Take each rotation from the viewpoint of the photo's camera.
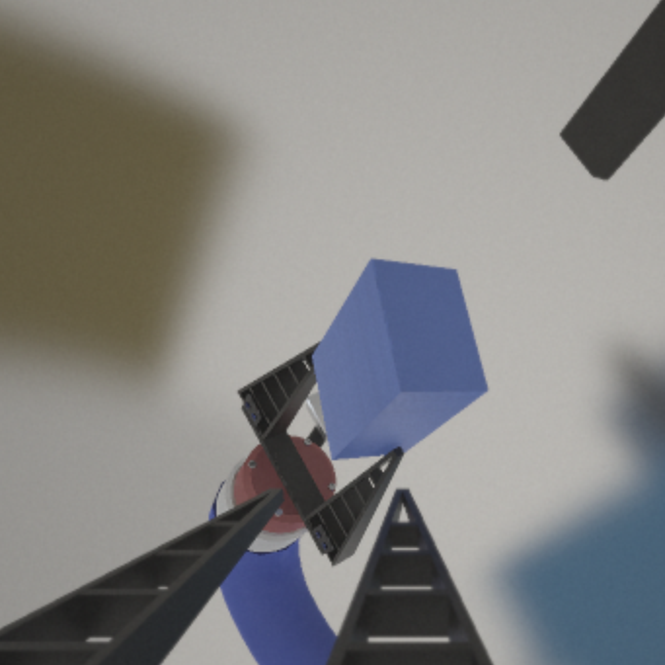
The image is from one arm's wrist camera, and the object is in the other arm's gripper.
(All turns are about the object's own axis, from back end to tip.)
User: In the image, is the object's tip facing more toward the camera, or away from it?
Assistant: toward
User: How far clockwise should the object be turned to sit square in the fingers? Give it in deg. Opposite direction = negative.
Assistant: -18.5
